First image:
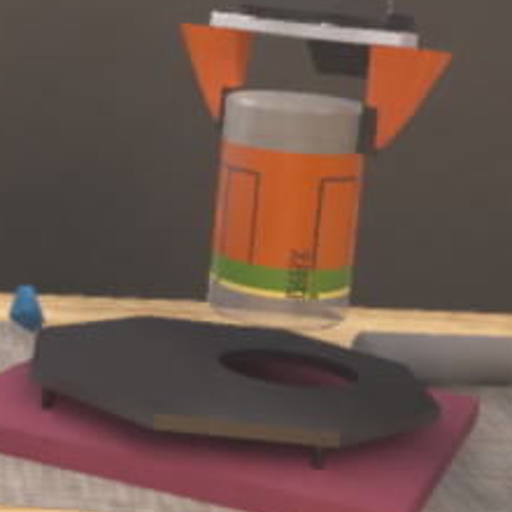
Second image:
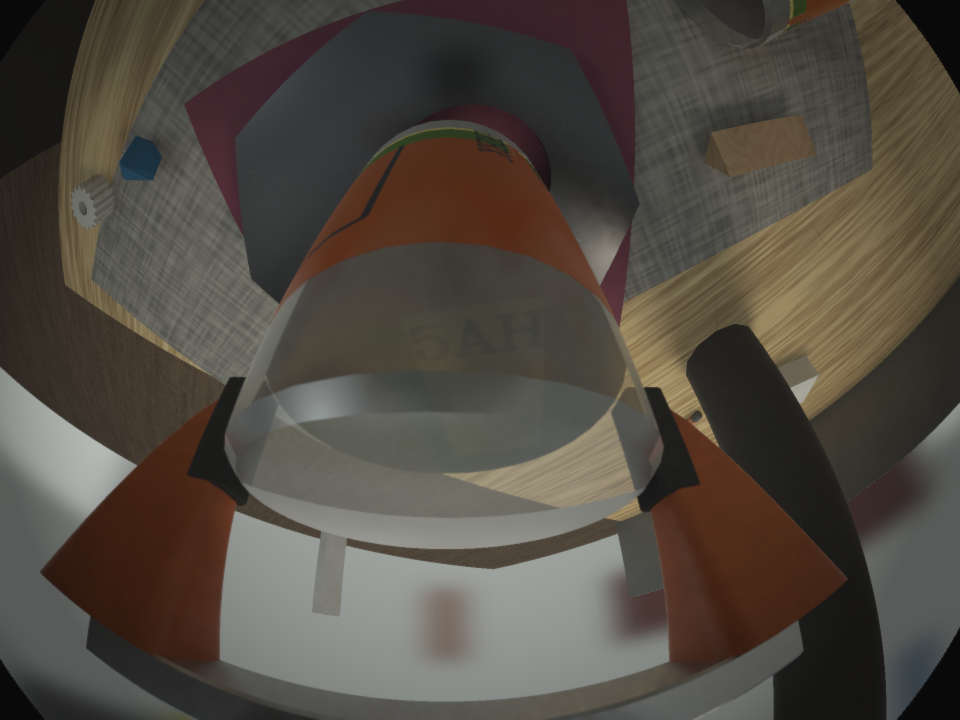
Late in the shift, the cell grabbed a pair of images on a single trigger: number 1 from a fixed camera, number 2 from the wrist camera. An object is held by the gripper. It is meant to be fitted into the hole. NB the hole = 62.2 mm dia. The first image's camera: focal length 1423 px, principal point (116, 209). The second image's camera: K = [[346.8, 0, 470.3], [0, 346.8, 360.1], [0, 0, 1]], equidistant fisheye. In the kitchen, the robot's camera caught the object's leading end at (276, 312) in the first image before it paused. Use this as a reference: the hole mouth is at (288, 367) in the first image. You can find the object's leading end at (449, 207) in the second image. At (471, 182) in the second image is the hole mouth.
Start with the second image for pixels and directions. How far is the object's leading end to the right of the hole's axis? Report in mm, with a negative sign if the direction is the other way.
-8.0
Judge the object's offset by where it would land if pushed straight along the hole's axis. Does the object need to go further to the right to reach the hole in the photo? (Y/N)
Y
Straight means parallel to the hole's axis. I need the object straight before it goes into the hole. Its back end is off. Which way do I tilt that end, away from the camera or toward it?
Toward the camera.
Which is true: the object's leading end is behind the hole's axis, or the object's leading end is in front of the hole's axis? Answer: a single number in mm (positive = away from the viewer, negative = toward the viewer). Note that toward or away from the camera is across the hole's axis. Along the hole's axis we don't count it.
+1.5
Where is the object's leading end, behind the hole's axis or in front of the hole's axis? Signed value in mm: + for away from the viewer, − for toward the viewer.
+1.5
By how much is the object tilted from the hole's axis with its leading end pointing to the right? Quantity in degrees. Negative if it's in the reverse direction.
0
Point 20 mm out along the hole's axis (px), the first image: (293, 323)
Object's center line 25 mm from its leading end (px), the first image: (281, 256)
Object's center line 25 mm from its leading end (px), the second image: (448, 245)
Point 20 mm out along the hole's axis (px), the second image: (473, 199)
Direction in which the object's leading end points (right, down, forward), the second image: [-0.03, -0.76, 0.65]
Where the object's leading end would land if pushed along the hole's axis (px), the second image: (450, 186)
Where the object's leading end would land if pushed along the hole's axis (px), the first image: (270, 364)
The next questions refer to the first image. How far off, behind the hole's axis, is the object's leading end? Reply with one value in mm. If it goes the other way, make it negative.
+1.7
